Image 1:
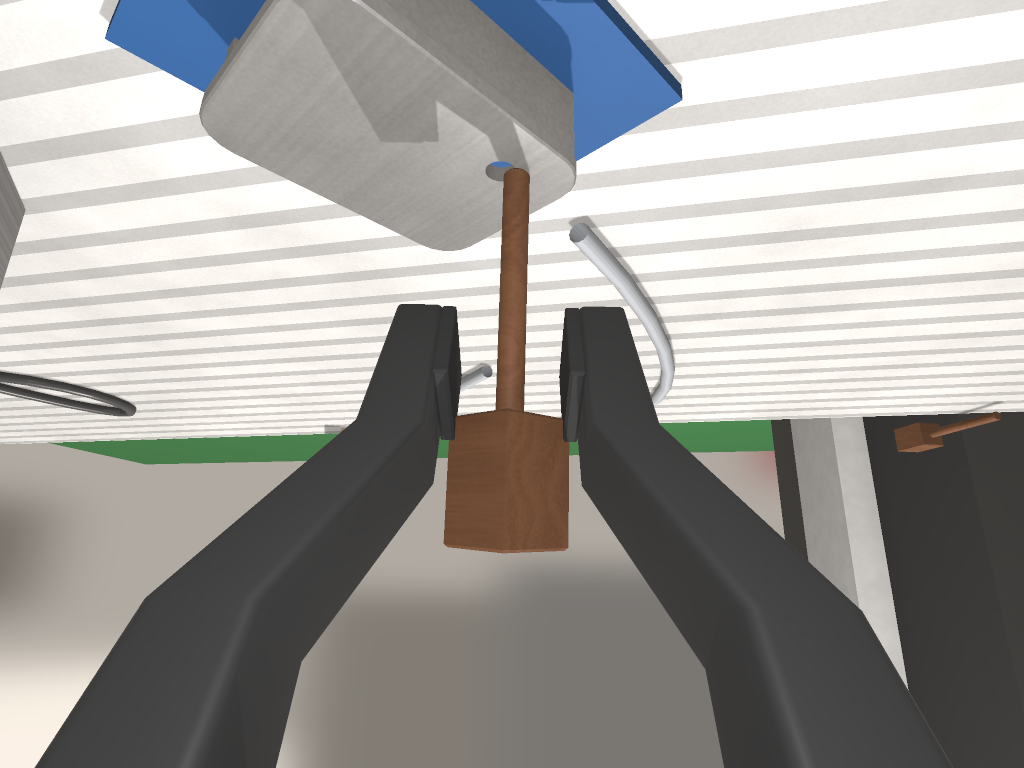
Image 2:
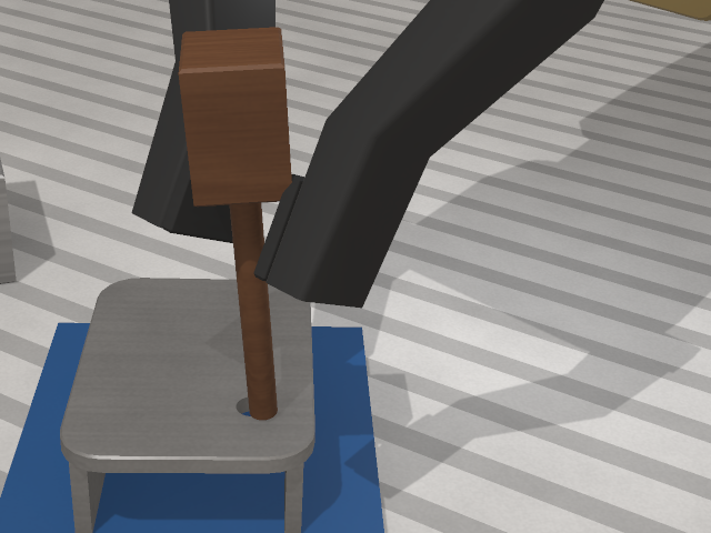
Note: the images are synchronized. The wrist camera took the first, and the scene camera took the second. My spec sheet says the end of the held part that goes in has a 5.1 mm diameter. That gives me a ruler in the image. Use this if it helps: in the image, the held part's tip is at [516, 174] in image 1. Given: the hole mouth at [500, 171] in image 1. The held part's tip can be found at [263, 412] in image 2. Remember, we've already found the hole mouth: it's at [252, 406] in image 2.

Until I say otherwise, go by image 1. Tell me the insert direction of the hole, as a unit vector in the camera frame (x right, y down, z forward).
[0.02, -0.95, 0.31]
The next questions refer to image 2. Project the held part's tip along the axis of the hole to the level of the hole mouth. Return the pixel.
[263, 414]
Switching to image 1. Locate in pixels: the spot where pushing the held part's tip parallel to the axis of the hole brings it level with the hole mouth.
[516, 172]
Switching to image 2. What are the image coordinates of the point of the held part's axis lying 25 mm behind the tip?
[253, 299]
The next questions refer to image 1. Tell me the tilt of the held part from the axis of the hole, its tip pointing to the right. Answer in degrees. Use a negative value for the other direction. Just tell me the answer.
0
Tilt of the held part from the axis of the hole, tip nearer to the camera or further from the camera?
nearer
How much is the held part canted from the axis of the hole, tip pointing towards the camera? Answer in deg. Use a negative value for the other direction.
+6
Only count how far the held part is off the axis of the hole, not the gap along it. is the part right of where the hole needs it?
yes
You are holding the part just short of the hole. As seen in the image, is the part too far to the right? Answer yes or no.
Yes
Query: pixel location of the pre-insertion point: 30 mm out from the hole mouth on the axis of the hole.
[496, 313]
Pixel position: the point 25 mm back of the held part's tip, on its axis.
[513, 296]
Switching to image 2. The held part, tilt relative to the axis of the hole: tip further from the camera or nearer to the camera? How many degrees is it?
4° further
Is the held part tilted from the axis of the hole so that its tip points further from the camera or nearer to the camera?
further
